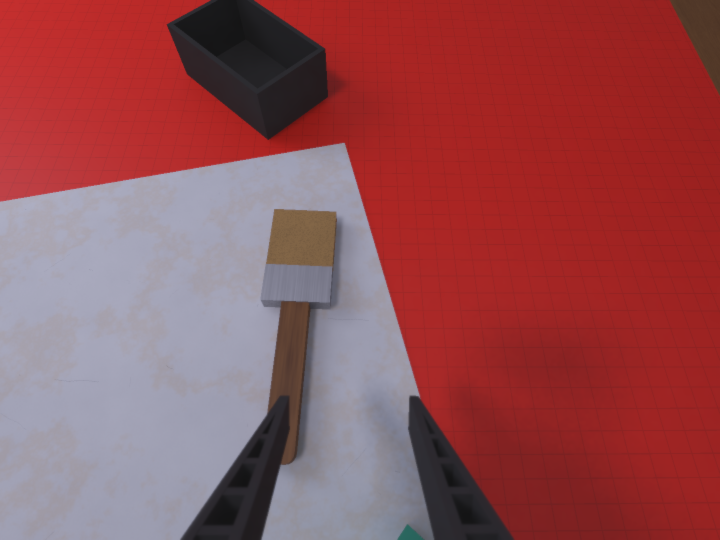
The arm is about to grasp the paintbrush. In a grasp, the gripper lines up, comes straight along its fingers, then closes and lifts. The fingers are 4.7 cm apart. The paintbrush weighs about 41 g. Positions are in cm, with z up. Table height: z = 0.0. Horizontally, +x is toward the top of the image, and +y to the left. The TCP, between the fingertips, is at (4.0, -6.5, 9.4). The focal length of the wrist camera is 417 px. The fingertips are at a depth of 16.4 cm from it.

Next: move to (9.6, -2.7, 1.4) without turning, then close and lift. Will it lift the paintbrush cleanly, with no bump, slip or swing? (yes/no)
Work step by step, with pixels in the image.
Open fingertips: (252, 332) and (327, 333)
Their height above the table: 1.4 cm
Way in: clear.
The fingers overlap it by 0.3 cm from their tips.
Width at the pads: 1.7 cm
Once gripped, the pads press on it head-on.
Weight: about 41 g
Center of mass: (296, 300)
The pads can hold that.
Answer: yes

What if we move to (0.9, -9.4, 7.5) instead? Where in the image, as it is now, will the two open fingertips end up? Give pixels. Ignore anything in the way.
(363, 499) and (479, 499)

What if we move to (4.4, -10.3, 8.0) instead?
(383, 407) and (492, 407)

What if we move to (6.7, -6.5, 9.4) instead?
(294, 345) and (405, 345)

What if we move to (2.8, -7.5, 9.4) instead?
(315, 443) and (438, 443)
